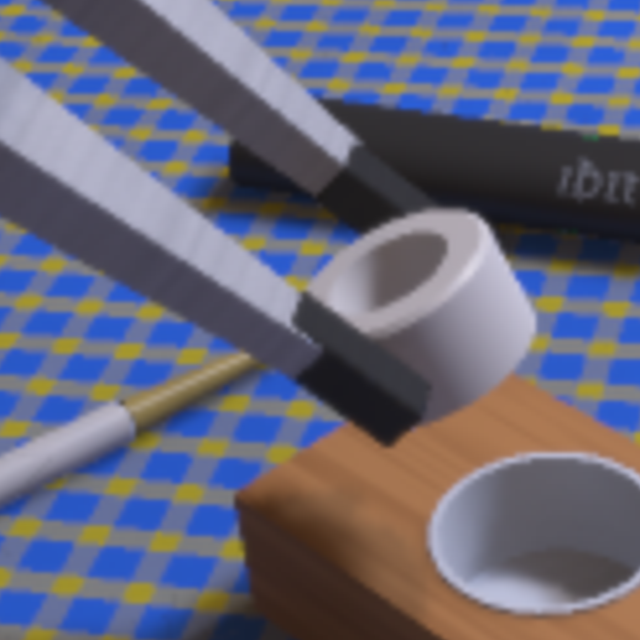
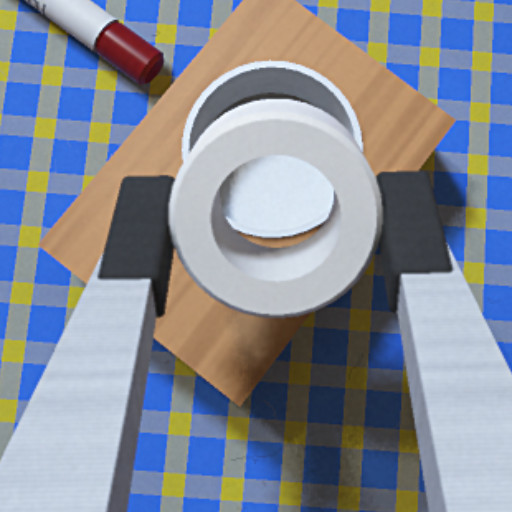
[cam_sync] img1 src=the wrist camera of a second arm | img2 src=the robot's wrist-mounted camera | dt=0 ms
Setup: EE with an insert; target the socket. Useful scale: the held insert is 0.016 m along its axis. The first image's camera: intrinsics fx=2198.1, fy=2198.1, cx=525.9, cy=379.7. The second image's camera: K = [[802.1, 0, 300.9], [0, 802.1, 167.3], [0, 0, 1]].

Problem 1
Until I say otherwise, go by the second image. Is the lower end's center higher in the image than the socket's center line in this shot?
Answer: No
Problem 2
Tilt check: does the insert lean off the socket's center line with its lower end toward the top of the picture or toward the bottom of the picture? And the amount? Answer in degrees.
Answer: Up, 22°
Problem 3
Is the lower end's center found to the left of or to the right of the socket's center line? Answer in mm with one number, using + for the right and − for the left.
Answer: 0.7
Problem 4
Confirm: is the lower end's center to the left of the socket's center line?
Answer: No
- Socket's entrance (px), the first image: (549, 528)
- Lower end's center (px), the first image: (439, 360)
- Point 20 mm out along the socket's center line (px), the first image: (542, 420)
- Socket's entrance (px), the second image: (272, 147)
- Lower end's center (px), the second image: (276, 192)
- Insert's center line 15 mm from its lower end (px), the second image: (276, 218)
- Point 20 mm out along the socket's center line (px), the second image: (272, 122)
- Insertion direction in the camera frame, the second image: [-0.04, 0.18, 0.98]
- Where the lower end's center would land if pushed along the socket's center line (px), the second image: (275, 216)
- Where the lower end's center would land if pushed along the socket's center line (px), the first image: (456, 527)
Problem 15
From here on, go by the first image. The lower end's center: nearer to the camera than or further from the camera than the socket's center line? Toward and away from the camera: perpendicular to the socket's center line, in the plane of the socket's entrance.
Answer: Further
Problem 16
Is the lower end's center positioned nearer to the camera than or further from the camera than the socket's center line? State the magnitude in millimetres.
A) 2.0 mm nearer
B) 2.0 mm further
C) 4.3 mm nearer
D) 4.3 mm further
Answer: B
